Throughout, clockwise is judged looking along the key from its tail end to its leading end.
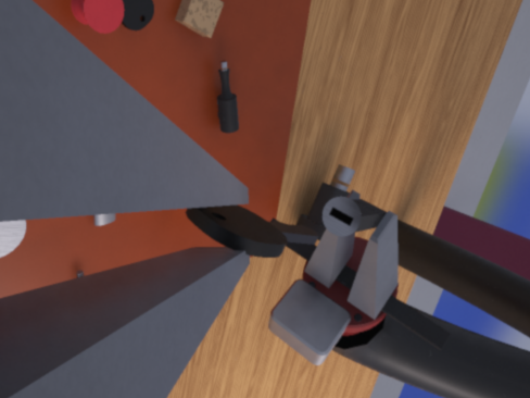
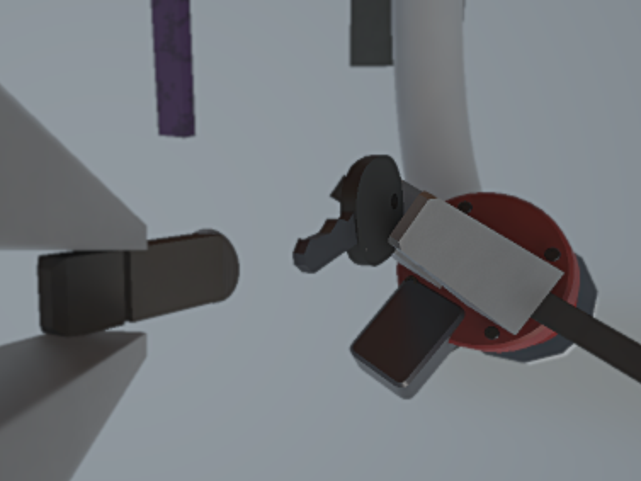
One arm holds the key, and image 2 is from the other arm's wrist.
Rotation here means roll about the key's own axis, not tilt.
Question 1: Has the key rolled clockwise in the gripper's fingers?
Yes
